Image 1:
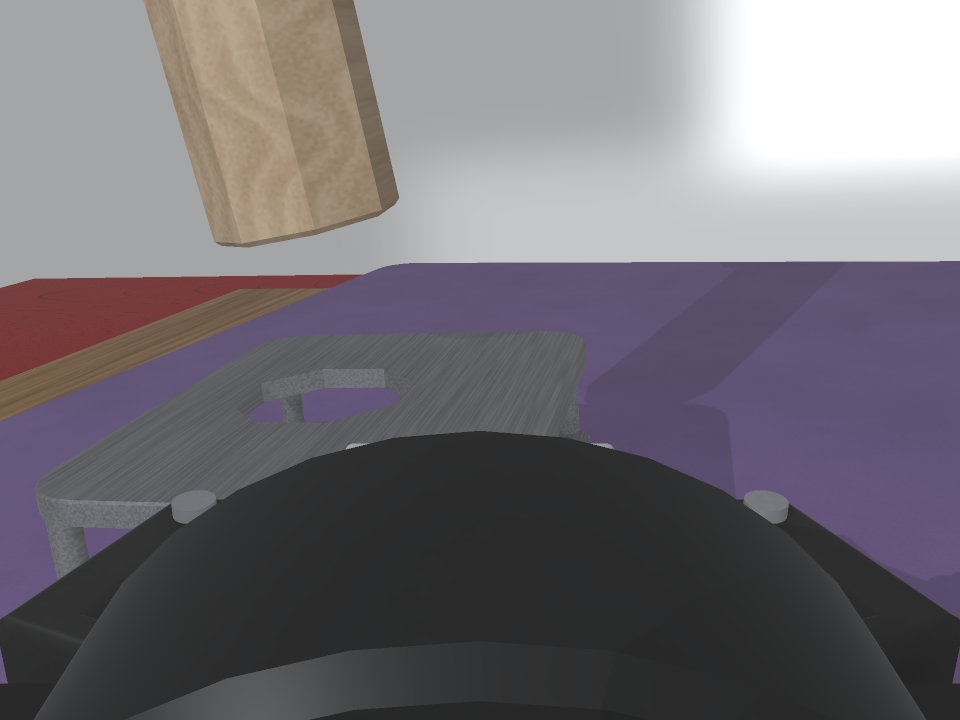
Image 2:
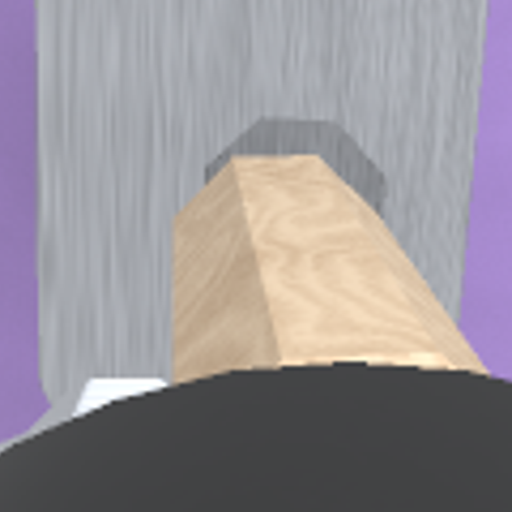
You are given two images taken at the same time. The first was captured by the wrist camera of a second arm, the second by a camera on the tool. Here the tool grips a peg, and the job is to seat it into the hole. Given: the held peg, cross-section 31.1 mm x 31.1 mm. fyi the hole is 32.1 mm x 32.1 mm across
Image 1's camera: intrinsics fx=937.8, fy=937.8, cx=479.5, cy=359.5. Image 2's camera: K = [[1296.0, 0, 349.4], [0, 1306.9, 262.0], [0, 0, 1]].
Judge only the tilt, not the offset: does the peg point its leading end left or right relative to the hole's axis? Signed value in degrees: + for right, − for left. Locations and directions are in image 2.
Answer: -7

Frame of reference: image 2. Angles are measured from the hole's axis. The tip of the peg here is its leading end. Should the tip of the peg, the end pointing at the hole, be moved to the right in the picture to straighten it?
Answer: Yes
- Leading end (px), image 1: (309, 224)
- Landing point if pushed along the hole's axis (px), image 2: (285, 203)
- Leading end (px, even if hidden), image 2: (276, 255)
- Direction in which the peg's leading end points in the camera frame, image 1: [0.20, 0.94, 0.29]
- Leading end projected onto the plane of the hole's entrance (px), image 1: (330, 394)
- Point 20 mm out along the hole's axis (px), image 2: (289, 239)

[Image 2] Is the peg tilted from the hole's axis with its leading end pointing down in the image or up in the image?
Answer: Down

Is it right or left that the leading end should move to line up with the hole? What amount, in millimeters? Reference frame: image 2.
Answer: 2 mm right
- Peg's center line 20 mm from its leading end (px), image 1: (280, 111)
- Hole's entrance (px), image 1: (323, 393)
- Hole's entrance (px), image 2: (294, 208)
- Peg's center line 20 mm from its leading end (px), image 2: (286, 290)
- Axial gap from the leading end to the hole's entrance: 32 mm

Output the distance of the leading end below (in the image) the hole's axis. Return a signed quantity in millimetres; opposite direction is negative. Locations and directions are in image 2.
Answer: -1

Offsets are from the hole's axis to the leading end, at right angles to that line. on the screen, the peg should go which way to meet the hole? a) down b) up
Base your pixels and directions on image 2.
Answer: a

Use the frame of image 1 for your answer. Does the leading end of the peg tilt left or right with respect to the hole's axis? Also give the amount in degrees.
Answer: 8 degrees right

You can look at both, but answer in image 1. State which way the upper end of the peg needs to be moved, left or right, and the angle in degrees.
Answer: Right, 8 degrees

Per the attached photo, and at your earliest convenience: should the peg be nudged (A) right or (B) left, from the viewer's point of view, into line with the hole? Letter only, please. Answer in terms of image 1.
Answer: B

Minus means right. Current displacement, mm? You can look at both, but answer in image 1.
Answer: -1 mm
